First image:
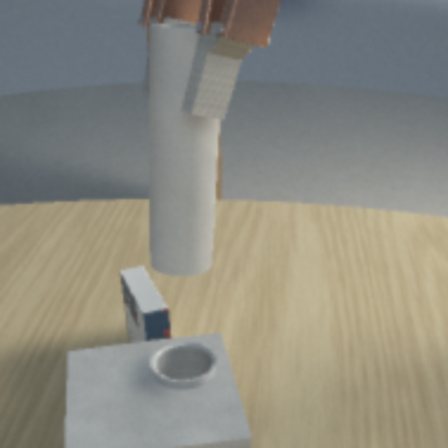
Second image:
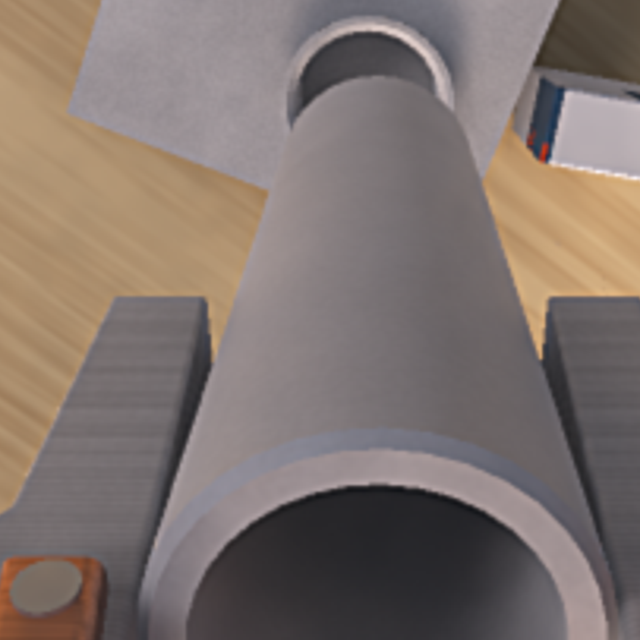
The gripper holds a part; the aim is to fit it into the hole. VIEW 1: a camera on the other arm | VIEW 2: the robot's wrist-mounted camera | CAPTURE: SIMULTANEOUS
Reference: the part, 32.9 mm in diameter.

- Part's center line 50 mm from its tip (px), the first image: [182, 173]
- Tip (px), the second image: [377, 171]
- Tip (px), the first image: [181, 262]
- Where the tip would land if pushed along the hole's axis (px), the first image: [186, 356]
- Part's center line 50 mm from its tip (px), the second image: [377, 271]
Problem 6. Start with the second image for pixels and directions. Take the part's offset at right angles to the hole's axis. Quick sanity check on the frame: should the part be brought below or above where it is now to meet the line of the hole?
Above
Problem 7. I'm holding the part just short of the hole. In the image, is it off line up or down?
down
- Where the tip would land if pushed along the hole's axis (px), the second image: [376, 120]
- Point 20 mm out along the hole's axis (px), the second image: [366, 118]
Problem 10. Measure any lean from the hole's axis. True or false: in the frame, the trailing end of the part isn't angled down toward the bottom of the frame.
False
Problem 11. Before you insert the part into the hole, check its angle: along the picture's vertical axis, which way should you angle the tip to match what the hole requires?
Down
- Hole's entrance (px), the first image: [183, 360]
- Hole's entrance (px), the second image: [367, 106]
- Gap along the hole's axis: 63.7 mm
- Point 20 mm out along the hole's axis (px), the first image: [181, 332]
